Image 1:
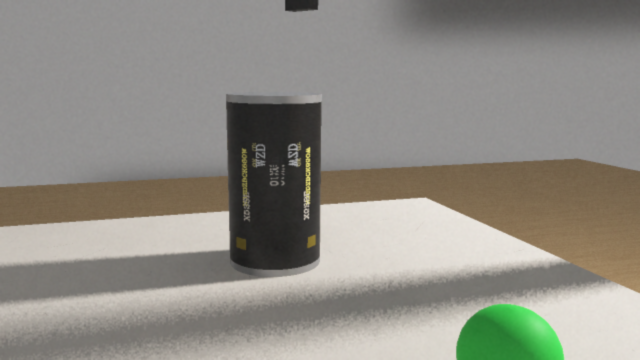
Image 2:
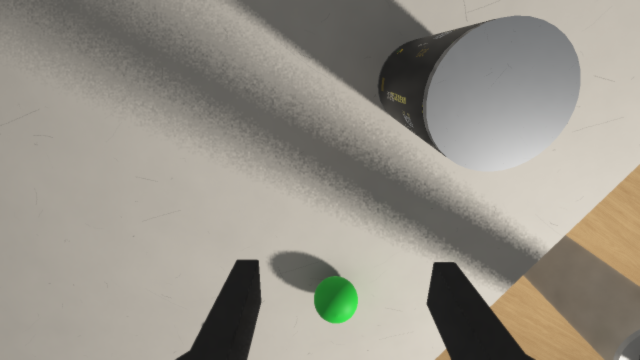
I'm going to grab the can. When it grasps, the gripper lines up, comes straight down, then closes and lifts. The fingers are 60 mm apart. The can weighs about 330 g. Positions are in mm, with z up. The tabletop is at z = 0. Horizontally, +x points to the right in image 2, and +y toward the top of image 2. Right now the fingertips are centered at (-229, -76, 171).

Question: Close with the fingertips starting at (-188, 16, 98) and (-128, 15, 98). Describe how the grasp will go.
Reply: It slips out as the fingers close.
